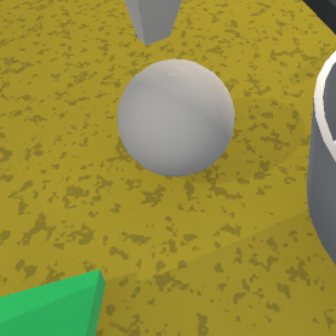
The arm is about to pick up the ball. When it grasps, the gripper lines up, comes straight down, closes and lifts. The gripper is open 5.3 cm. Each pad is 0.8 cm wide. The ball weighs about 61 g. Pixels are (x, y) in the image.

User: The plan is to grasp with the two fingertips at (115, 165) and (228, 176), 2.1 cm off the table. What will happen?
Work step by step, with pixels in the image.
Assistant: Way in: clear.
The fingers overlap it by 2.4 cm from their tips.
They only catch its edge, so the first finger pushes it aside.
Answer: A finger catches its edge, and pushes it aside.
